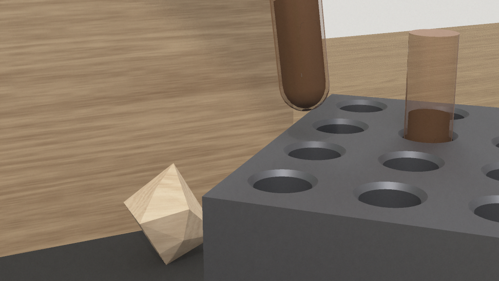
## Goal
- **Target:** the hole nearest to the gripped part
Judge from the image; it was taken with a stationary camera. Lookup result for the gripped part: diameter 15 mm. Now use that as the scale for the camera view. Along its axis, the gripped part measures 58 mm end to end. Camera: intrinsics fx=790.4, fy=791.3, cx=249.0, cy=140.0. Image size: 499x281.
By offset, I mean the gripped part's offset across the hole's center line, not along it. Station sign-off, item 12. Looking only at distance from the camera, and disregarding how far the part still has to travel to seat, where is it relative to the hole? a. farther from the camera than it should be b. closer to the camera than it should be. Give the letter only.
a

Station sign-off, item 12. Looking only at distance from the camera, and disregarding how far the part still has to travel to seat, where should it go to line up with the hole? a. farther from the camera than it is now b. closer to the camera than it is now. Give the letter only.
b

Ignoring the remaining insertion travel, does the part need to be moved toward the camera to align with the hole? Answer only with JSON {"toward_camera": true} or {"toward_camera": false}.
{"toward_camera": true}

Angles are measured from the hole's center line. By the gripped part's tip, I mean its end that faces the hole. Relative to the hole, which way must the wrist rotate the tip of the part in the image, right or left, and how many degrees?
Left, 6 degrees

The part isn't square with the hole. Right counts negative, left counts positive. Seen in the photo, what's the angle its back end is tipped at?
6°

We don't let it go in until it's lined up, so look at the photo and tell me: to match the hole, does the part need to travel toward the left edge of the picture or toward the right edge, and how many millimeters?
Toward the right edge, 2.5 mm

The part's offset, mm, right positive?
-2.5 mm

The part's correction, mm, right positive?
2.5 mm
